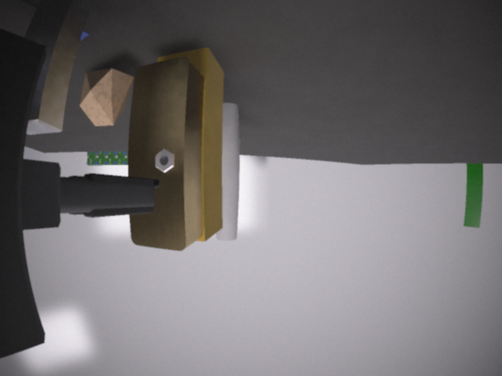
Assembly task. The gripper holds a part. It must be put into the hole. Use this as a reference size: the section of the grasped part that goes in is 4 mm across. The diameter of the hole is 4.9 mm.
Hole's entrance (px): x=164, y=160
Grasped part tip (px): x=156, y=183
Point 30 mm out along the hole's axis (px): x=123, y=155
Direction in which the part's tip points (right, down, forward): [0.10, -0.15, 0.98]
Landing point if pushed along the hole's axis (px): x=163, y=183
